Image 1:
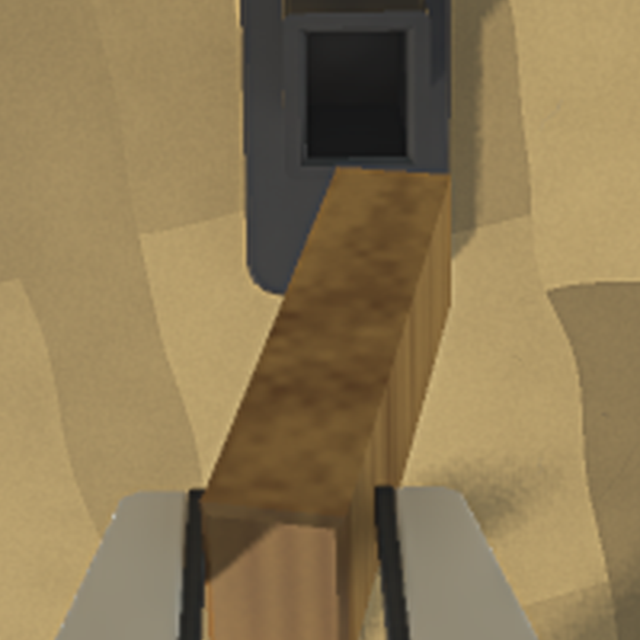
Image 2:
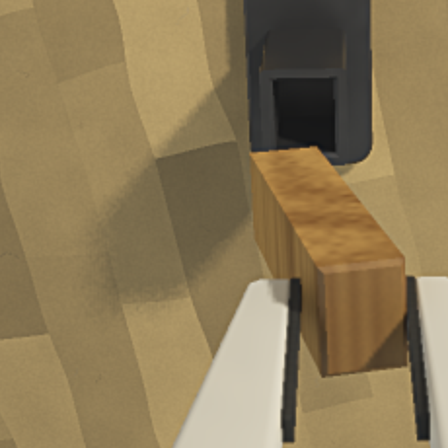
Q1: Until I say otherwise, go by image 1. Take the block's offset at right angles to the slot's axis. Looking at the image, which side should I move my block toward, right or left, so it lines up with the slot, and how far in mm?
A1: Left, 2.4 mm
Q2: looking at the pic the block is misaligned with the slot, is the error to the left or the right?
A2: to the right
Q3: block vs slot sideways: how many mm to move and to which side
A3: 2.4 mm, left
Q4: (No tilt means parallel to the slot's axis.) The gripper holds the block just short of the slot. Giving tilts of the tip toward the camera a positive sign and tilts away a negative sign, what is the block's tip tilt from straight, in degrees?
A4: +6°
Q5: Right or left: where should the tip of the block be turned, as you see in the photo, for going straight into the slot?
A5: left
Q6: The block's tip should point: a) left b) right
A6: a
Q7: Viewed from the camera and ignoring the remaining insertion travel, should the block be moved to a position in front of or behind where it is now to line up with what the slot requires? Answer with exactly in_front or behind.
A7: in_front
